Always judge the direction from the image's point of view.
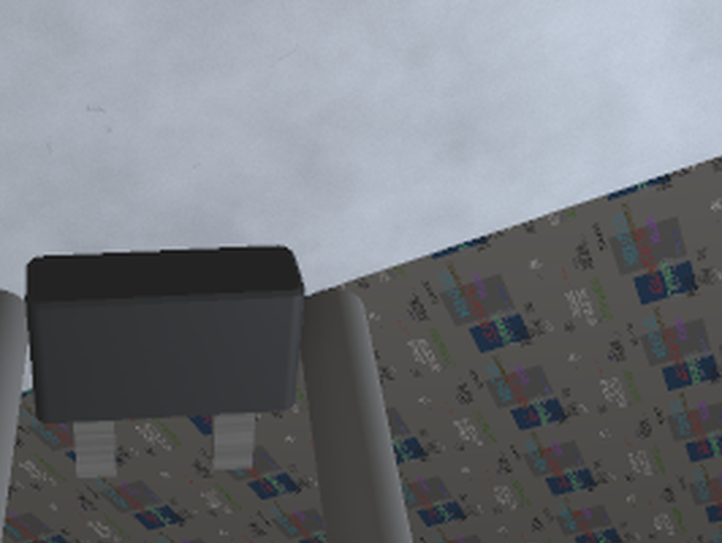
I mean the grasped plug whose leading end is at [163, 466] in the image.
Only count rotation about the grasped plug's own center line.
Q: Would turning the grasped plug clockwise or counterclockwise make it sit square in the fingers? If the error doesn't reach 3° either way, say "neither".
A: clockwise
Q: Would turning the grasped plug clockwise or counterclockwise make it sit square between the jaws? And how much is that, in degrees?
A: clockwise, 5°
